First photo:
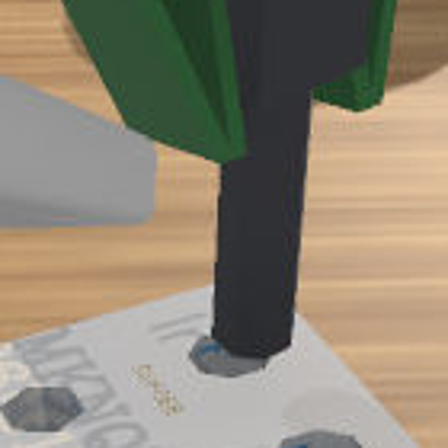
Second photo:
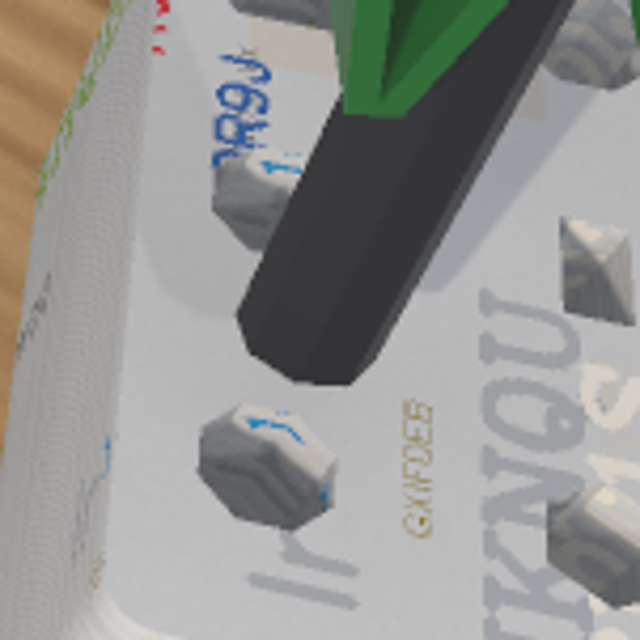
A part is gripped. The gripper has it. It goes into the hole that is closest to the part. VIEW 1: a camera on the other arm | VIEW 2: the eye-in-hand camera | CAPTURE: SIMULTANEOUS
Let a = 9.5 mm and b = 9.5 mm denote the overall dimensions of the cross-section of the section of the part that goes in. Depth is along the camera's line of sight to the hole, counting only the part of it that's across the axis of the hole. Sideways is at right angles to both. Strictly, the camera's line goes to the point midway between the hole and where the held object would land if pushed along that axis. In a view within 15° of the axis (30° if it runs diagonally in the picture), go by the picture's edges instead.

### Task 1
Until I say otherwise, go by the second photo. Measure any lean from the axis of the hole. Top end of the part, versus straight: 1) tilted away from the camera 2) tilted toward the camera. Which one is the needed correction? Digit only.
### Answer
2

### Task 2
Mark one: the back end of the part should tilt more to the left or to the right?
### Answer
right

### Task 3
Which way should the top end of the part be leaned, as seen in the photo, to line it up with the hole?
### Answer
Right

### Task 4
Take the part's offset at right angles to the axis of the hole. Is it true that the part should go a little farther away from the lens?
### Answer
No

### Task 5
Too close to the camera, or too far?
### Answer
Too far.

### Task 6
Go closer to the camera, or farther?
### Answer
Closer.
